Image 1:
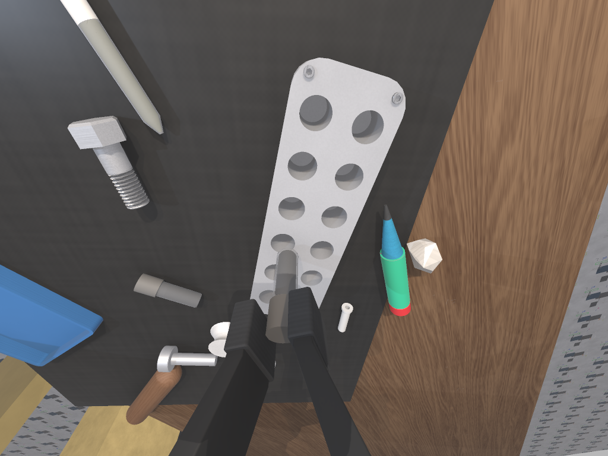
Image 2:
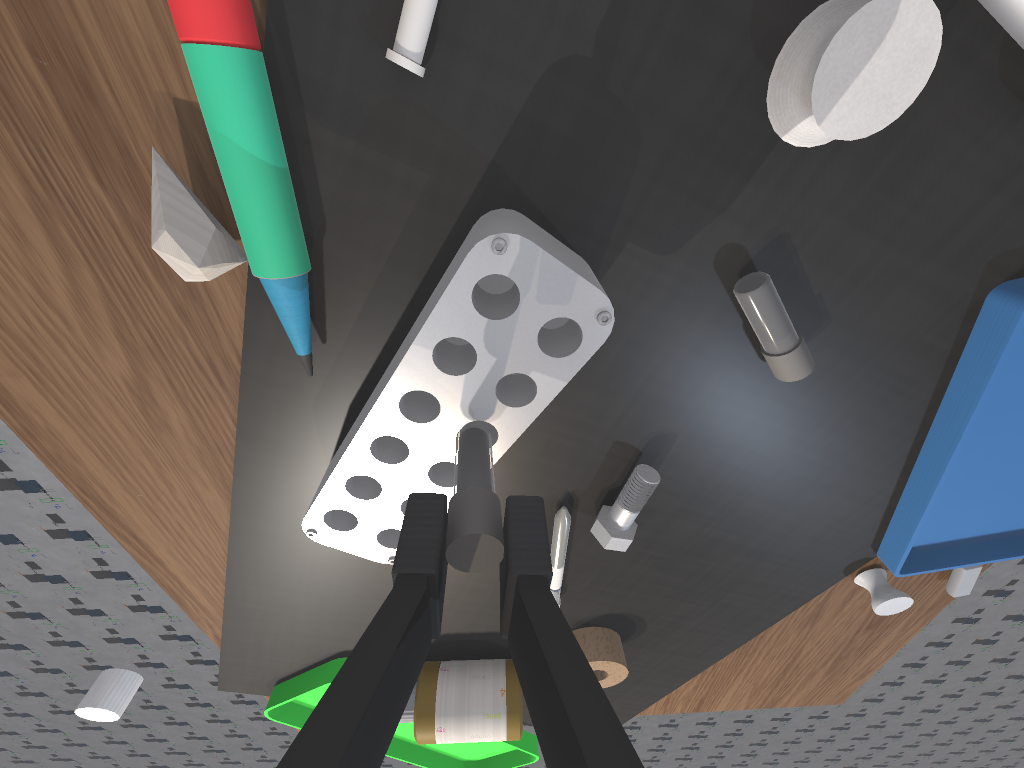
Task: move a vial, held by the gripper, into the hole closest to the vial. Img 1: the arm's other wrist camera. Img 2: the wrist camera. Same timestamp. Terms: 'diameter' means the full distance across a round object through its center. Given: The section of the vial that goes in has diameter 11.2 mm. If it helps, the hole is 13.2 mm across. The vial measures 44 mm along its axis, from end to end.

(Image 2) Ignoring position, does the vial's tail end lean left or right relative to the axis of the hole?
Right
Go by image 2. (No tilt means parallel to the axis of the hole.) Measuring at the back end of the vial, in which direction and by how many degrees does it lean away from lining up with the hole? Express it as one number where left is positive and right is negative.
-3°
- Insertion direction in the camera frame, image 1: [-0.03, -0.56, 0.83]
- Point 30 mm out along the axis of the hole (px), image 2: (475, 507)
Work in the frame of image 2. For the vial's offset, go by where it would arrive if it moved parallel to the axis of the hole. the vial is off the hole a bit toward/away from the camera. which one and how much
toward, 4.0 mm
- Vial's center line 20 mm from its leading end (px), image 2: (474, 480)
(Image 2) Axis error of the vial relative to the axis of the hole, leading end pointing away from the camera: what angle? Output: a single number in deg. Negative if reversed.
+5
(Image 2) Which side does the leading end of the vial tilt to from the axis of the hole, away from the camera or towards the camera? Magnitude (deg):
5 degrees away
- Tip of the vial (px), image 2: (473, 436)
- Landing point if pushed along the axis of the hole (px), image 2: (474, 426)
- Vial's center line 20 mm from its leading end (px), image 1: (285, 285)
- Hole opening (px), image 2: (478, 435)
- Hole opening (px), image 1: (282, 243)
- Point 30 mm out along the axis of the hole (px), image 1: (280, 285)
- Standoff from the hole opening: 5.2 mm
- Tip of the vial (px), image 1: (287, 254)
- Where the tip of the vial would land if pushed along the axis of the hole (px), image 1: (287, 248)
